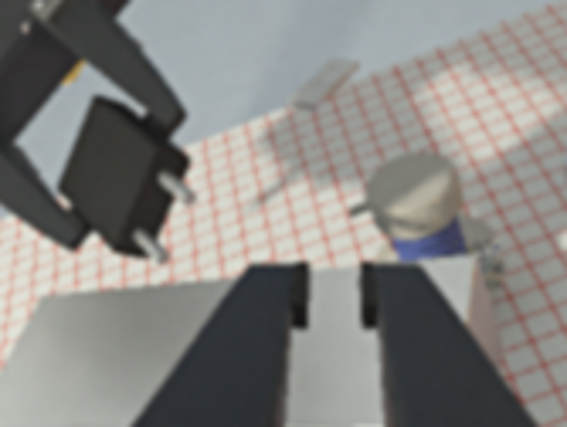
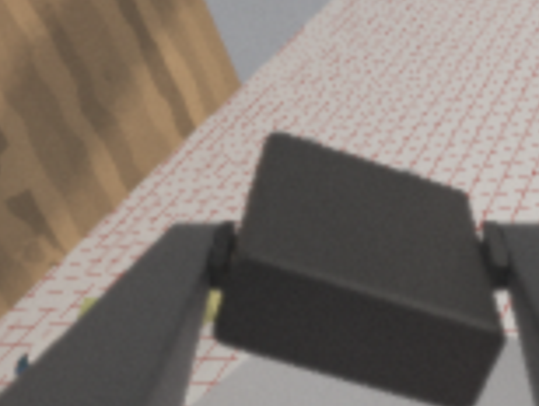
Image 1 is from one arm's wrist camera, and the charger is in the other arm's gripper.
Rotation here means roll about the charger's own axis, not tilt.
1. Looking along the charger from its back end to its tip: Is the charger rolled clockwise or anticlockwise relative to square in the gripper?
Clockwise

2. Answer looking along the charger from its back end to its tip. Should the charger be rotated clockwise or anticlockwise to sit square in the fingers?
Anticlockwise

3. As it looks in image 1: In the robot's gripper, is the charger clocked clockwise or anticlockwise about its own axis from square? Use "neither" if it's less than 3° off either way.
Anticlockwise

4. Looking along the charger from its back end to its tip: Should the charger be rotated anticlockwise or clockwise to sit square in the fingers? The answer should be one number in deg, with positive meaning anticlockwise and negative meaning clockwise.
19.0
